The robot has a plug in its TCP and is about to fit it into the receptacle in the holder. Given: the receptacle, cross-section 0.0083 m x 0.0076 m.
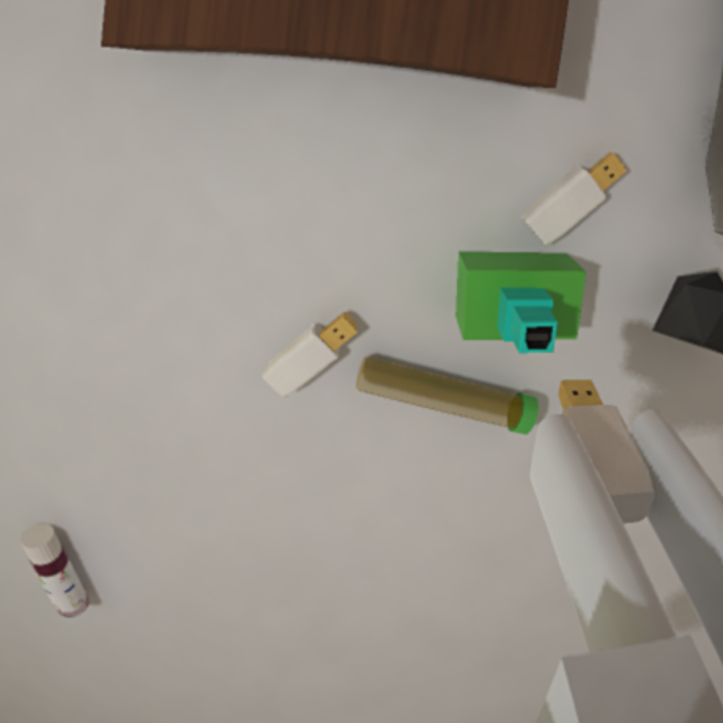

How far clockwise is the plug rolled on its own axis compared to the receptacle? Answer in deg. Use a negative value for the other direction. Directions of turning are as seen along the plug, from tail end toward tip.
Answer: 0
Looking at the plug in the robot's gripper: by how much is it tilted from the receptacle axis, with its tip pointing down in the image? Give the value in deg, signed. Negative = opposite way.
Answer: -7
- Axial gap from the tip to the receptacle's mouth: 31.7 mm
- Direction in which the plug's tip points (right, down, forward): [-0.01, -0.49, 0.87]
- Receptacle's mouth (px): (538, 338)
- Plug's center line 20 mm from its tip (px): (596, 444)
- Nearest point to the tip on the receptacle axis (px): (569, 391)
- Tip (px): (573, 390)
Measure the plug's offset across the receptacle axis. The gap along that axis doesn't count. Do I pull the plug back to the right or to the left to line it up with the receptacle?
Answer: left
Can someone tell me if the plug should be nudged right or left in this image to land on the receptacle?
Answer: It should be nudged left.
